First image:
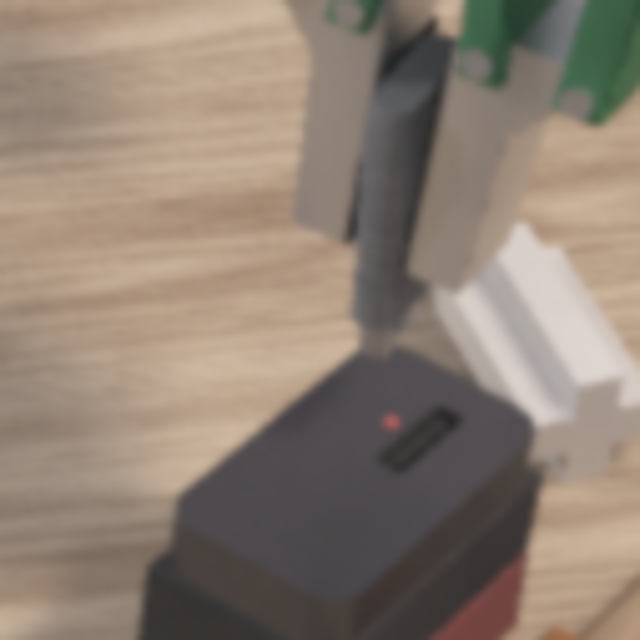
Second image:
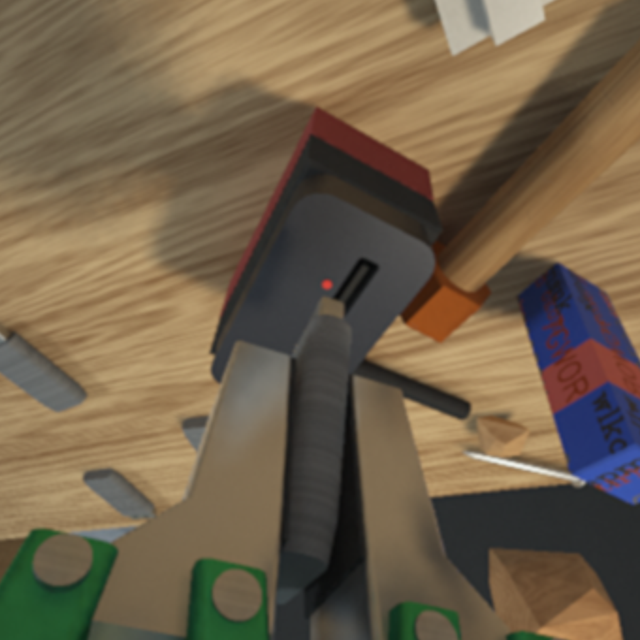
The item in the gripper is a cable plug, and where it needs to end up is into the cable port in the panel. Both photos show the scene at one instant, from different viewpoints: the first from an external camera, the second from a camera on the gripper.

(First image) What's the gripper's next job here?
Swing the cable plug's tail end 4° to the right and 5° away from the viewer, pivoting on its tip. Roll it 7° clockwise, as seen from its tail end. Shift the cable plug 7 mm to the right and 3 mm toward the viewer. Then slide it straight in.

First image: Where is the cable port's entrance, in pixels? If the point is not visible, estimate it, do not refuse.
(420, 438)

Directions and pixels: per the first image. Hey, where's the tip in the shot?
(397, 322)

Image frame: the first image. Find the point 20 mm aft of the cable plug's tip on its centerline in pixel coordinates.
(406, 219)

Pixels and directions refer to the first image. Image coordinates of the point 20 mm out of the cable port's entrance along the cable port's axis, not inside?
(439, 334)

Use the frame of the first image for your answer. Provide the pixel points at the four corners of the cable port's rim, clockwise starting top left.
(373, 459), (438, 403), (466, 418), (401, 474)

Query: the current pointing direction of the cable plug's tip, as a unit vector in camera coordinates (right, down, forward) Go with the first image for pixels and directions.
[0.00, 0.72, 0.69]

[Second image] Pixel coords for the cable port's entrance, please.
(348, 293)

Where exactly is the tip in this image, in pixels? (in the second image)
(316, 332)

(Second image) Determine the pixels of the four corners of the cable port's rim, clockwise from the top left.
(360, 255), (381, 265), (337, 327), (318, 318)

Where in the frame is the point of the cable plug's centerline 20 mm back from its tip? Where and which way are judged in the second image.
(304, 415)

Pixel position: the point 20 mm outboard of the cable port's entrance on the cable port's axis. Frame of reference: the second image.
(349, 351)

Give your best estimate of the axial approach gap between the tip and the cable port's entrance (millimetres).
19

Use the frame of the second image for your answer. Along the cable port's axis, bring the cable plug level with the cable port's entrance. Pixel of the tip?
(319, 280)

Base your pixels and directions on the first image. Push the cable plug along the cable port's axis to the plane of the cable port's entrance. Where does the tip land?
(380, 418)

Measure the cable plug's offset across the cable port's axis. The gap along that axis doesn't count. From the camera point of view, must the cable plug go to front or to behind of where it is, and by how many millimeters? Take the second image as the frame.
To behind, 3 mm
